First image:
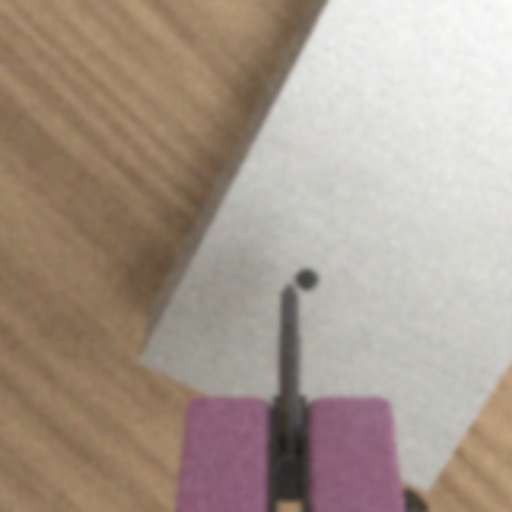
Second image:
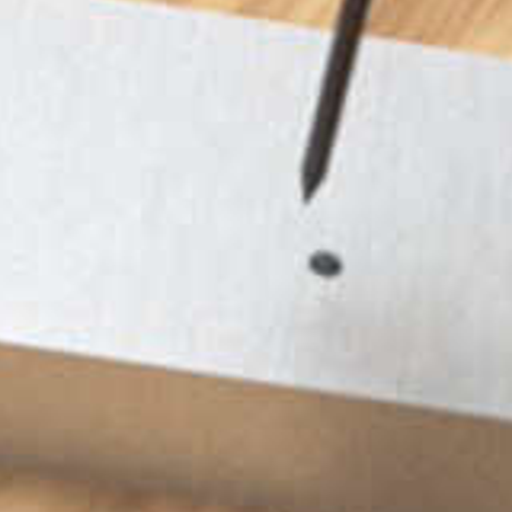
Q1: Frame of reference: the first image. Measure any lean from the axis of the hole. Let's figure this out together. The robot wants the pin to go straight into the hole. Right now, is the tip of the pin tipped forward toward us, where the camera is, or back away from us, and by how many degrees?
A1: Forward toward us, 3 degrees.
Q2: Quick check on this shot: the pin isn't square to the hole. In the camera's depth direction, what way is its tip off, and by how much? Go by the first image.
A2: Toward the camera, 3°
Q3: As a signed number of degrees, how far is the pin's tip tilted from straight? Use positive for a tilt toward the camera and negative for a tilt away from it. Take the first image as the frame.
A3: +3°
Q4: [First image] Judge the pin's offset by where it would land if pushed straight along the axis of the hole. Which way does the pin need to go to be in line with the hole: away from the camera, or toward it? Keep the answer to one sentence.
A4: It needs to go away from the camera.
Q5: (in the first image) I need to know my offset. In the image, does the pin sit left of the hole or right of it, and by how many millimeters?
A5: Left of it, 2.5 mm
